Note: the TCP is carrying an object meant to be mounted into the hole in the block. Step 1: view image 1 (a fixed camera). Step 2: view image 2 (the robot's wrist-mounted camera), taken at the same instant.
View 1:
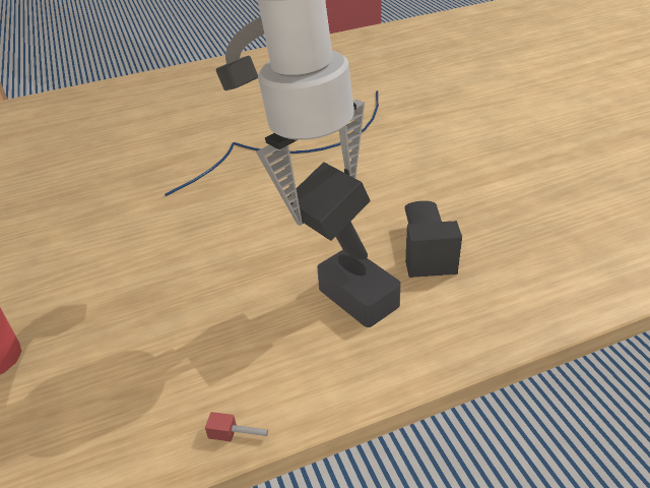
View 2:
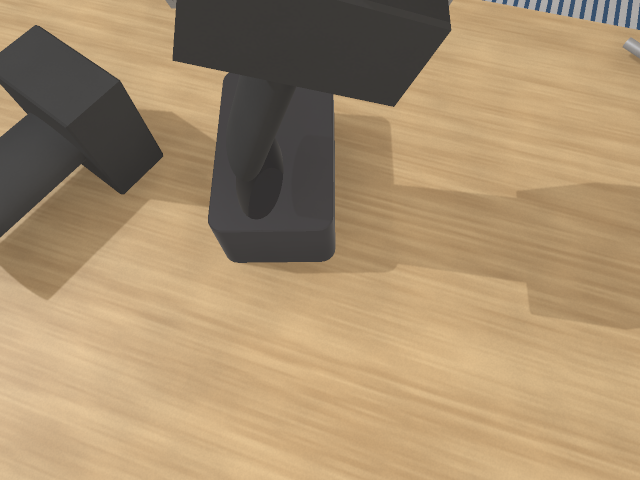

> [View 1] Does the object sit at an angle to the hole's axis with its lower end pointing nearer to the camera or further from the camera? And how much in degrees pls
further, 11.7°

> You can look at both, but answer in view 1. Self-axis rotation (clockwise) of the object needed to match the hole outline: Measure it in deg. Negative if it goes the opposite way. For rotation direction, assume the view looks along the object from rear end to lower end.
0.3

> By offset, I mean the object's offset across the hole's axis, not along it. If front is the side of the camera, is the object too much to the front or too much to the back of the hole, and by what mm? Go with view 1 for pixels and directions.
Too much to the front, 1.3 mm.

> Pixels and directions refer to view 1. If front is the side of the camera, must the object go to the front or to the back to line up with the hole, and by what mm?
To the back, 1.3 mm.

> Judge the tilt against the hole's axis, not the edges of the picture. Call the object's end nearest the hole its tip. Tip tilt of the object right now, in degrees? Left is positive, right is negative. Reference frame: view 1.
-17.3°

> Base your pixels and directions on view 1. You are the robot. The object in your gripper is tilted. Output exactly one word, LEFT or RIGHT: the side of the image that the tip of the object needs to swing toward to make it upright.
LEFT

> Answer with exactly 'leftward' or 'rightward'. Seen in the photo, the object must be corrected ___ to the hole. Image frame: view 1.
leftward

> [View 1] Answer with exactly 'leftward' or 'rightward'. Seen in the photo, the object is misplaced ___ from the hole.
rightward
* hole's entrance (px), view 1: (352, 265)
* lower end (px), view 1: (354, 249)
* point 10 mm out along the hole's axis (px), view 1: (352, 258)
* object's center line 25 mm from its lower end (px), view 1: (346, 235)
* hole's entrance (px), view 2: (259, 173)
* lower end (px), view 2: (247, 135)
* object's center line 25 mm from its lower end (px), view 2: (260, 97)
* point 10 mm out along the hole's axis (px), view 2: (255, 160)
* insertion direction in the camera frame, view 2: [0.05, 0.41, 0.91]
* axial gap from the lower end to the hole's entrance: 23.3 mm
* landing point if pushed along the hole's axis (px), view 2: (257, 168)
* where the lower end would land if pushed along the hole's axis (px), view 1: (354, 265)
